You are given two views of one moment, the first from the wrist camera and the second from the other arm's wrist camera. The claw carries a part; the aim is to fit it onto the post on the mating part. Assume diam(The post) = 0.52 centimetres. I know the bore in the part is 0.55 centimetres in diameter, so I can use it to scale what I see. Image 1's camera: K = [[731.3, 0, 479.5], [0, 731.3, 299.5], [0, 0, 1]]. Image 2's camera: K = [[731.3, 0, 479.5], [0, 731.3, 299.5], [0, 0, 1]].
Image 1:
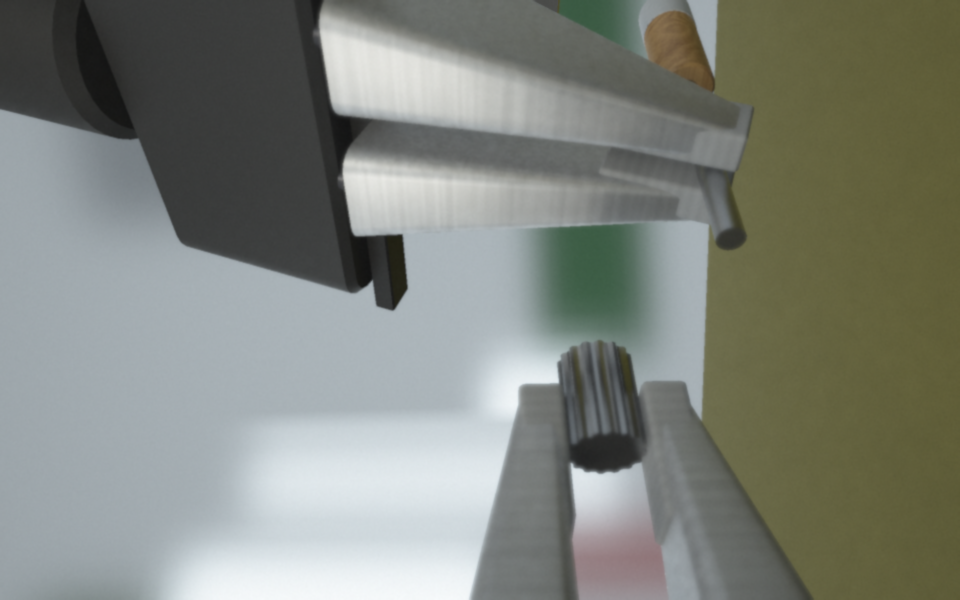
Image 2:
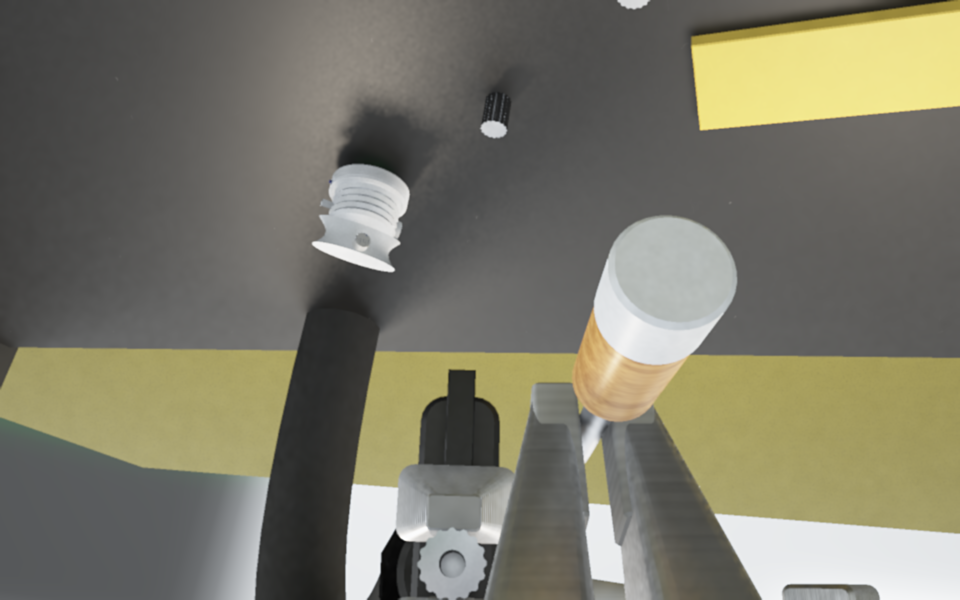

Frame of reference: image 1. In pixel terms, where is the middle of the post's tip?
(731, 239)
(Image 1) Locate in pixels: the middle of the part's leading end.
(594, 363)
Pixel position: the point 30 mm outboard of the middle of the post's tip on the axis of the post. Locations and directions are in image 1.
(772, 378)
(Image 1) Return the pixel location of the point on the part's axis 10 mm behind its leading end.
(600, 407)
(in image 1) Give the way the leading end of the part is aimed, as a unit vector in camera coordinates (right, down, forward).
[-0.01, -0.74, 0.67]
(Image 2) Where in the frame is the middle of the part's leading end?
(452, 563)
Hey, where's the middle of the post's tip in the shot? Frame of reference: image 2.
(576, 453)
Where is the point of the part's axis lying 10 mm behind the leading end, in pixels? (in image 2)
(452, 564)
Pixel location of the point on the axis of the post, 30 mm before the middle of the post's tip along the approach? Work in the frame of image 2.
(562, 479)
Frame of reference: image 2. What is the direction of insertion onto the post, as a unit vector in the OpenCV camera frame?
[-0.01, -0.40, -0.91]
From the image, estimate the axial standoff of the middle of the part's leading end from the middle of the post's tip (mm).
7.4
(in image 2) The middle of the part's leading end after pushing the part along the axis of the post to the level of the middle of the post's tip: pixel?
(450, 560)
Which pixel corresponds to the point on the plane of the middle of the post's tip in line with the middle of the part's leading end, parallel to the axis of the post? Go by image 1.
(591, 334)
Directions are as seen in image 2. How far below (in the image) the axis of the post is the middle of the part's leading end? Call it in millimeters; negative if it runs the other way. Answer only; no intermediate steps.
+20.9
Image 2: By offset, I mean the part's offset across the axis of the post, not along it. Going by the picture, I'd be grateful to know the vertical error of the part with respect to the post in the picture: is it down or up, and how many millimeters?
Down, 20.9 mm
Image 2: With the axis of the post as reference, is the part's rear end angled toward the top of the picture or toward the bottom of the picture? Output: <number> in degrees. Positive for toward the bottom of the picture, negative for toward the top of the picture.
-3
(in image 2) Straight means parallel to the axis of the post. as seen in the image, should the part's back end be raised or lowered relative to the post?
it should be lowered.
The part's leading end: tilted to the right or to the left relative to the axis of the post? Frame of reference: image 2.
Right
